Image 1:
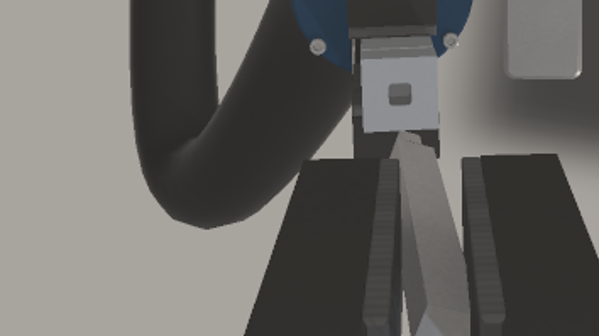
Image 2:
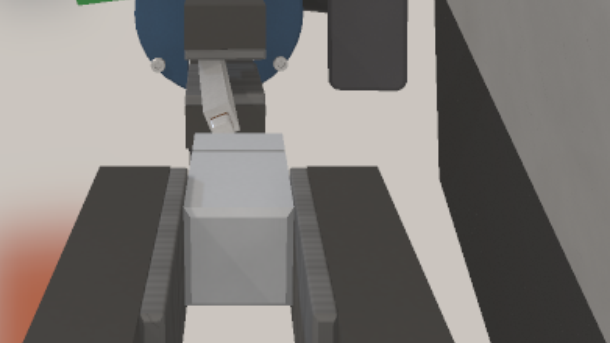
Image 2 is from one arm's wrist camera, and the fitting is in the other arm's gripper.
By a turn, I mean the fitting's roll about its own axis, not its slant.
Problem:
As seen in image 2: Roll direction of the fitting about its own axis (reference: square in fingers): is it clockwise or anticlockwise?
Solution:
anticlockwise
